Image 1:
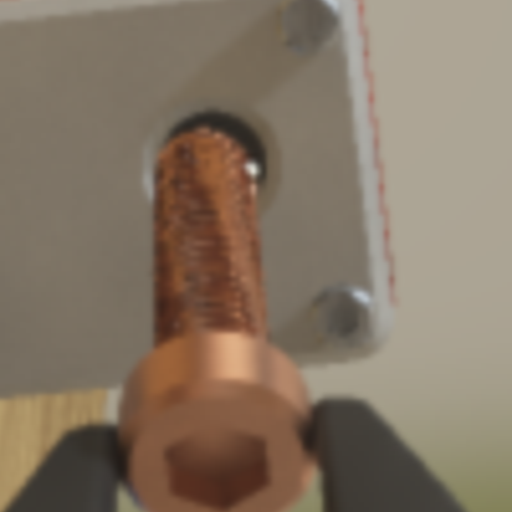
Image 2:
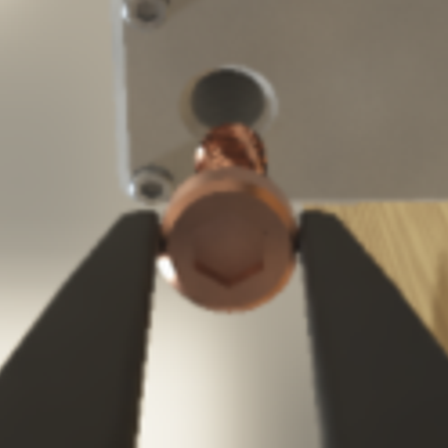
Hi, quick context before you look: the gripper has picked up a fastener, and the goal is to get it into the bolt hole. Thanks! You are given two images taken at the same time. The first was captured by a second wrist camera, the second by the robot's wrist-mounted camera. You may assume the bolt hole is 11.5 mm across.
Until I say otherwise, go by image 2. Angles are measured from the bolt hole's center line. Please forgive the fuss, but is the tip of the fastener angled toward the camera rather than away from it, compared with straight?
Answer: No
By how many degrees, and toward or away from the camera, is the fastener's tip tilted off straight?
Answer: 22 degrees, away from the camera.
